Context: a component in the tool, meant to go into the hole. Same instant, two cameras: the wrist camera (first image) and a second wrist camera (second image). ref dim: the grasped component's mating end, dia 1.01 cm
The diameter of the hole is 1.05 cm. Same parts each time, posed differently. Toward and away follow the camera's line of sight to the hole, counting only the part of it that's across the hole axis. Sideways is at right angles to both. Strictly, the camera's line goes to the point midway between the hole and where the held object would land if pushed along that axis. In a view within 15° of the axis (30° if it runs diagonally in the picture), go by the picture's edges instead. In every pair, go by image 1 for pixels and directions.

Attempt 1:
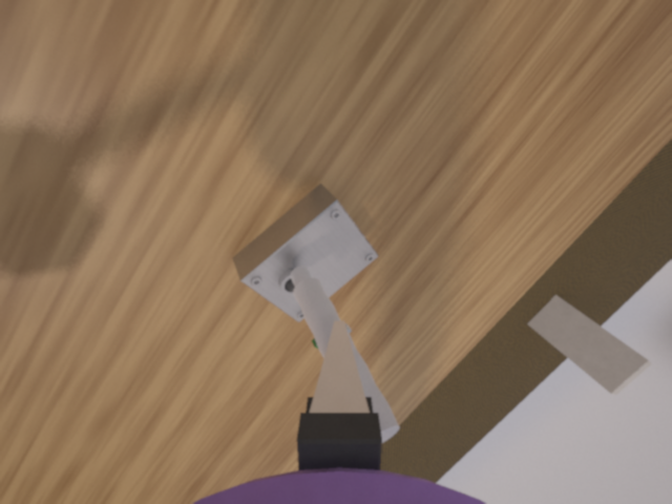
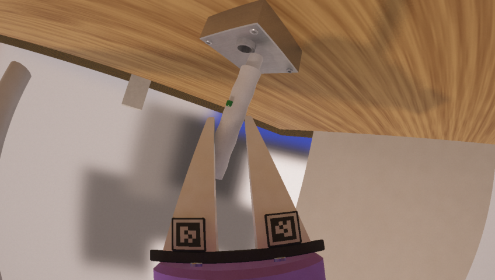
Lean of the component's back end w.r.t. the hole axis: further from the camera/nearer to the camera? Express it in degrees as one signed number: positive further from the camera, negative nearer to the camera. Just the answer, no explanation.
5.6
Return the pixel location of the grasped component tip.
(299, 272)
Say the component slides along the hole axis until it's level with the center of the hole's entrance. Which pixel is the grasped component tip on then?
(297, 270)
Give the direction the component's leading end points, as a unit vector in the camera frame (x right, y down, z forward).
[-0.42, -0.62, 0.66]

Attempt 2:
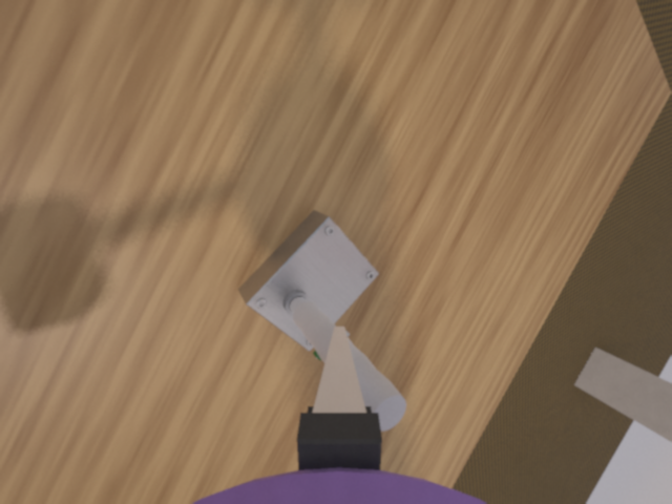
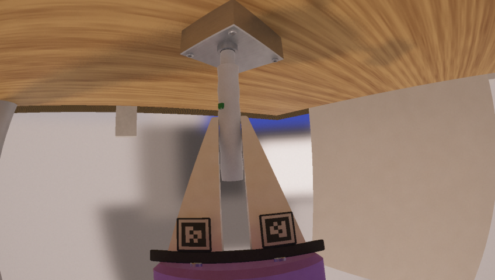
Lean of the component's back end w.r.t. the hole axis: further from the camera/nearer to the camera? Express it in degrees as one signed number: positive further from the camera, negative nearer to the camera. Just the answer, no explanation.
0.0
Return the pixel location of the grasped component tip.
(298, 305)
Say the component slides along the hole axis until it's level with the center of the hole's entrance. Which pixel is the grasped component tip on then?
(298, 304)
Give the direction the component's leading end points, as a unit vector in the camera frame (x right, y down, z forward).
[-0.45, -0.28, 0.85]

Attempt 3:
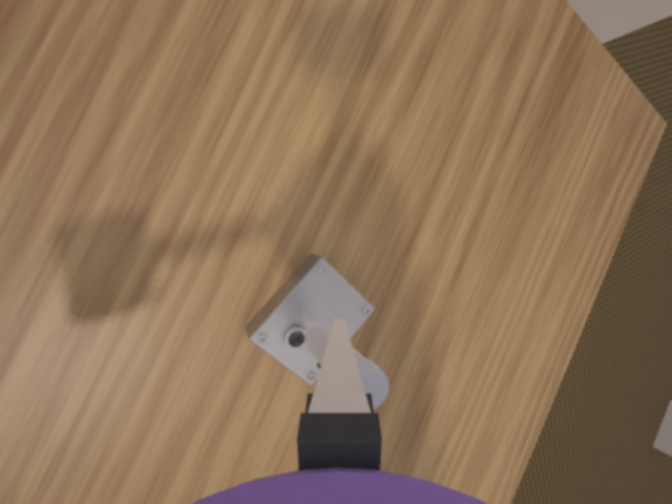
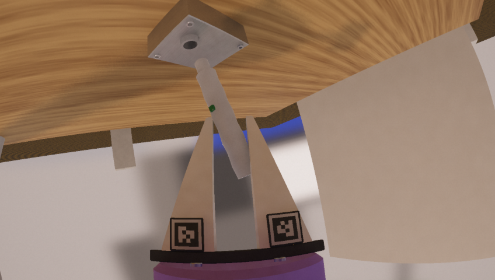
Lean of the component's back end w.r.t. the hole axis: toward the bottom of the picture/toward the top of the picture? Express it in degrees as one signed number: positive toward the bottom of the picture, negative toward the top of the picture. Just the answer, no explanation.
-9.7
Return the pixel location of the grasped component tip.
(313, 335)
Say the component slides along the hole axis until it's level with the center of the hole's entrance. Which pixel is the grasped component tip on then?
(307, 328)
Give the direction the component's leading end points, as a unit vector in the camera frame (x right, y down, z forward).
[-0.28, 0.05, 0.96]

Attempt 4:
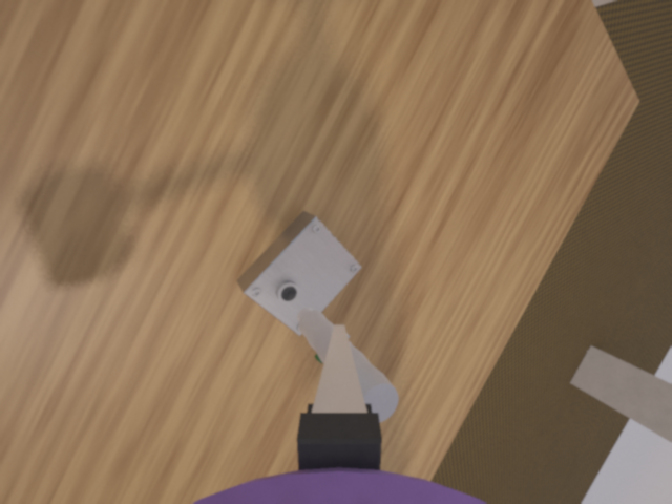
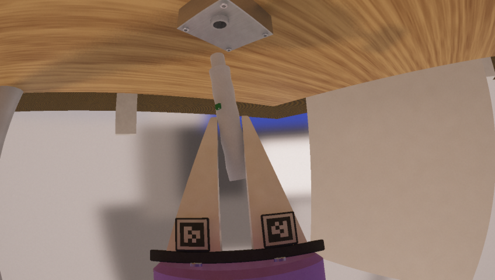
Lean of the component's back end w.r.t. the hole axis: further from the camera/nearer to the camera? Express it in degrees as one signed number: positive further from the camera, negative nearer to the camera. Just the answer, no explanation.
-9.7
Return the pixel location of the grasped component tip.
(306, 316)
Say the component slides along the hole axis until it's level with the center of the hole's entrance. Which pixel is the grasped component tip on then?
(289, 296)
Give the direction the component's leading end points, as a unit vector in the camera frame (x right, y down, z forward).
[-0.37, -0.15, 0.92]
